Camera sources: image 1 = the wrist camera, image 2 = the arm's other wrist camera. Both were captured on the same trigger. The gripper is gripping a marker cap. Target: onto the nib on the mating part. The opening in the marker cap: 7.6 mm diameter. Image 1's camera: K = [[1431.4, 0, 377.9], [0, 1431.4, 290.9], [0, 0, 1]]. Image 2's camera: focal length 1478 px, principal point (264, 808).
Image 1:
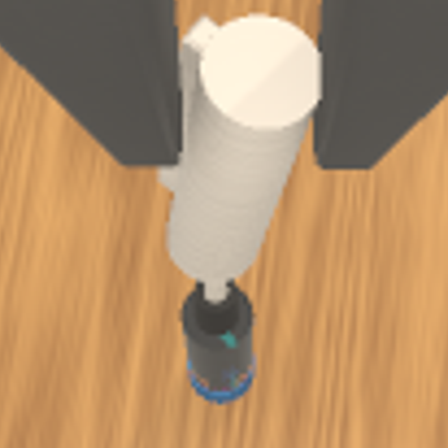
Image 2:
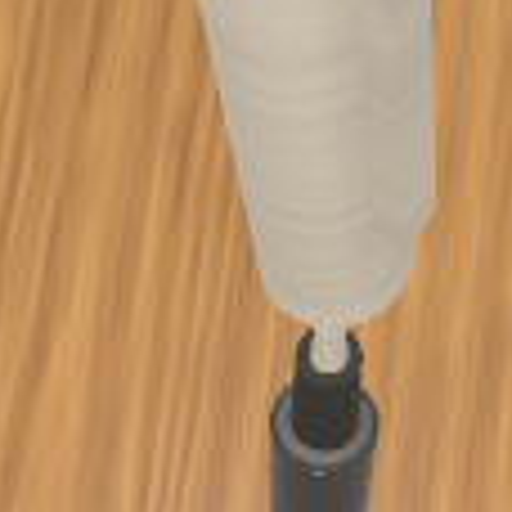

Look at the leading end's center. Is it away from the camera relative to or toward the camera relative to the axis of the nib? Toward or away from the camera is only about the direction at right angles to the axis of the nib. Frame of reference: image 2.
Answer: Toward
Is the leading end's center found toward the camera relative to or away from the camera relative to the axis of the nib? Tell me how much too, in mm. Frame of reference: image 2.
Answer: 1.6 mm toward
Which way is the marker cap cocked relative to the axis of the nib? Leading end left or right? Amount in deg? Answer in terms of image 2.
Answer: 7° right
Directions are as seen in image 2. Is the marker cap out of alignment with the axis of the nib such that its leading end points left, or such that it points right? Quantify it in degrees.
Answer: 7° right
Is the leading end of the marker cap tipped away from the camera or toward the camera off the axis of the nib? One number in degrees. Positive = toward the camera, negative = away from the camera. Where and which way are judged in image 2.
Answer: -1
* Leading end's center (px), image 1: (212, 239)
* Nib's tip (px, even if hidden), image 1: (214, 273)
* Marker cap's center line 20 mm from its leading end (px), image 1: (230, 180)
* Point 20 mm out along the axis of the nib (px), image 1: (210, 221)
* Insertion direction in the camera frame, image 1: [-0.09, 0.29, 0.95]
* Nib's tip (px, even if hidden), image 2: (332, 307)
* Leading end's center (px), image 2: (336, 259)
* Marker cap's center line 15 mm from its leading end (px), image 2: (318, 123)
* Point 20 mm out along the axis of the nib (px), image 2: (343, 140)
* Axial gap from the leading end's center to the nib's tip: 8.8 mm
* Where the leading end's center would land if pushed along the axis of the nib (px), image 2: (332, 324)
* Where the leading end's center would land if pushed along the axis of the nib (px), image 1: (214, 262)
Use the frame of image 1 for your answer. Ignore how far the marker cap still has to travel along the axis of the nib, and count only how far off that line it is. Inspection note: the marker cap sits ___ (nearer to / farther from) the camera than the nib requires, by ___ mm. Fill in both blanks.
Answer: Farther from, 1.6 mm
